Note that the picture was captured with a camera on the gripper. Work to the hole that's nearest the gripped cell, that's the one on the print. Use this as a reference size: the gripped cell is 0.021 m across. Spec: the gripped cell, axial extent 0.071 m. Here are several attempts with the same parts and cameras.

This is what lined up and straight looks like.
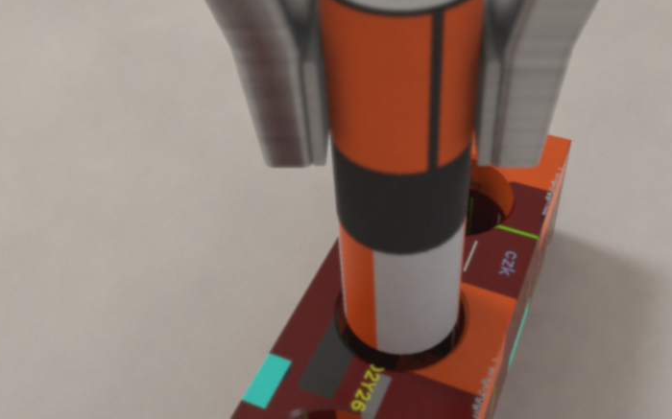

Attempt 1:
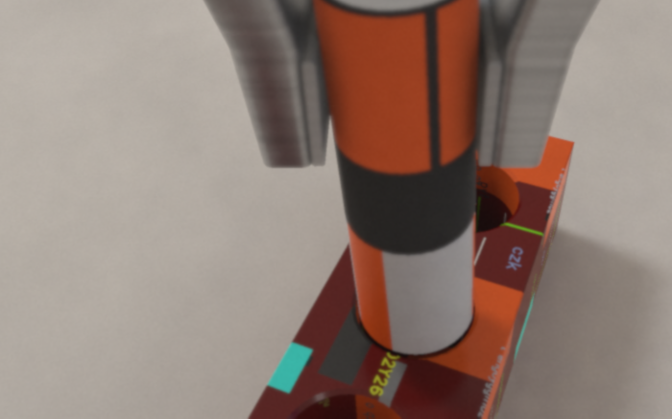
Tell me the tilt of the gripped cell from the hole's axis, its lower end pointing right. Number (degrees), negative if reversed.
3
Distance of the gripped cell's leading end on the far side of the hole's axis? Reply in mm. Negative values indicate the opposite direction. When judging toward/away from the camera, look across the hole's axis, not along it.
-6.6

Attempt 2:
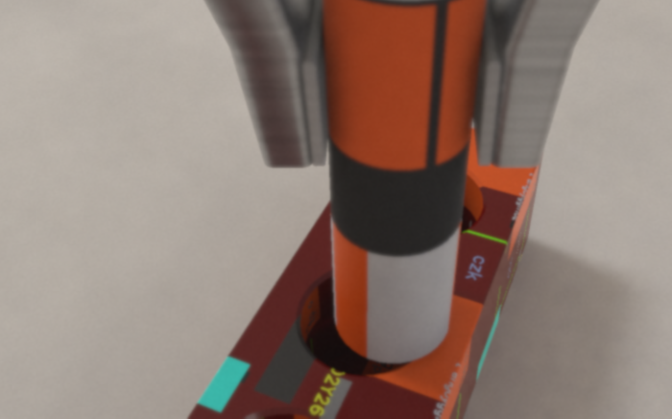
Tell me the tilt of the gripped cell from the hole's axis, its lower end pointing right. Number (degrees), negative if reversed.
-1
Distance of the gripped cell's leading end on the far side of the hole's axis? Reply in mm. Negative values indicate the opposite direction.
-0.2

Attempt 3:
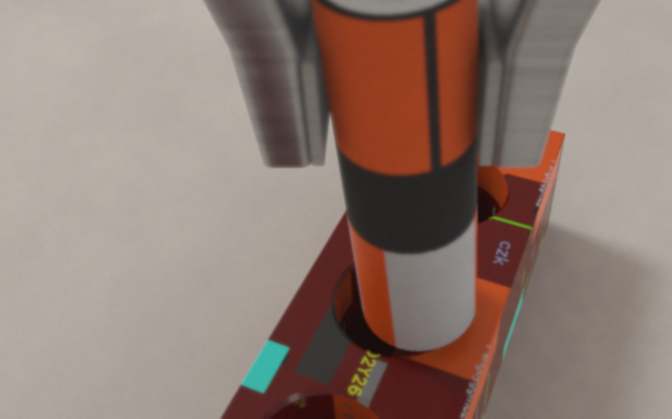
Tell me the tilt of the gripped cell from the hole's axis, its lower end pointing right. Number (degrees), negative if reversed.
4
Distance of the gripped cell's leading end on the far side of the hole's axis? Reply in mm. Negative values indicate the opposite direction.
-2.5

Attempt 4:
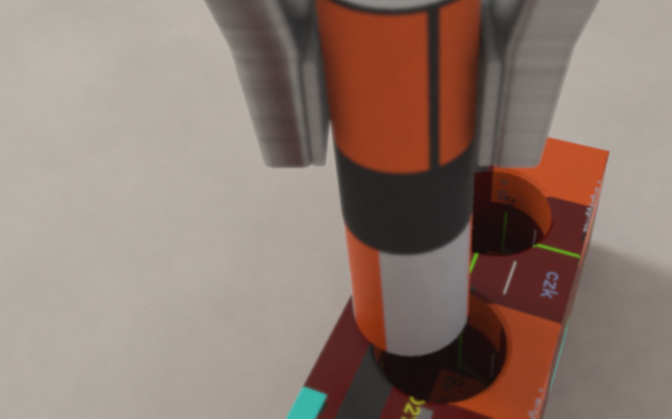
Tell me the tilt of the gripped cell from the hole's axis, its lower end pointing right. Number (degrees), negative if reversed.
0
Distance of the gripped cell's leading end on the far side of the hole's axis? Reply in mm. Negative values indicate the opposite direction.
6.7

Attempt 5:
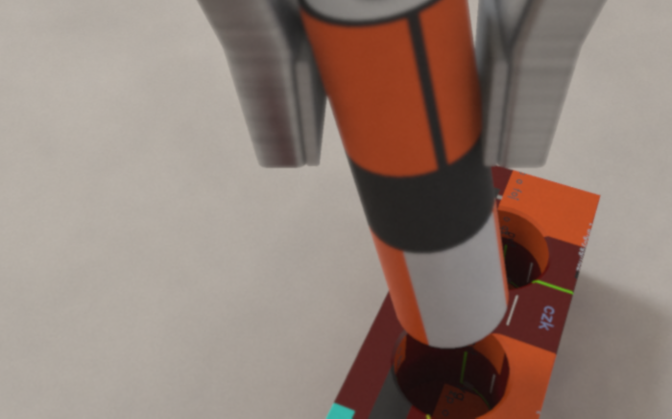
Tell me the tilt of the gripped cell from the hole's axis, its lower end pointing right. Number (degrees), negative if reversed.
11
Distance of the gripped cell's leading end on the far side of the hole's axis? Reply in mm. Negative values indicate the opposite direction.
0.1

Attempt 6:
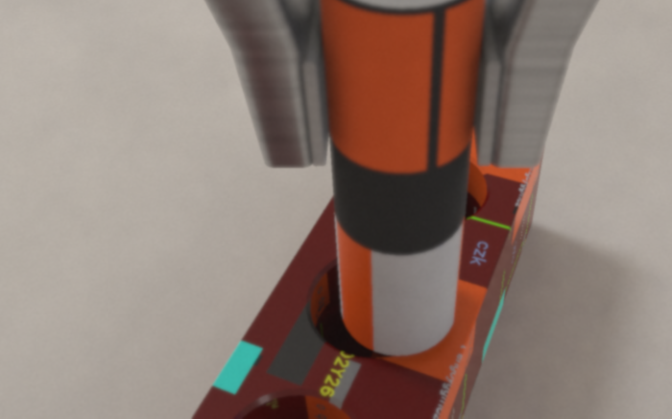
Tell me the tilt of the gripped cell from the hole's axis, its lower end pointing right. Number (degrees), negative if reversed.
-1
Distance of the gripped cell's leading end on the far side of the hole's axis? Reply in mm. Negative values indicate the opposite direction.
-3.0

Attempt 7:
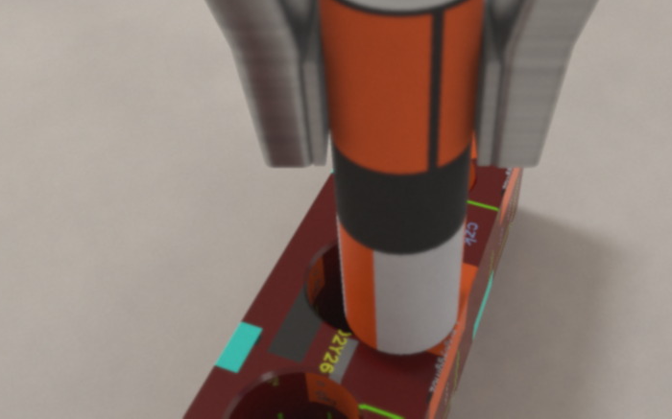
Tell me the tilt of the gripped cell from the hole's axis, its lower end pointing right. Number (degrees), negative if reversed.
0
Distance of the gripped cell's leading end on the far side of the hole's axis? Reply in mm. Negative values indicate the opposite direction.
-7.9
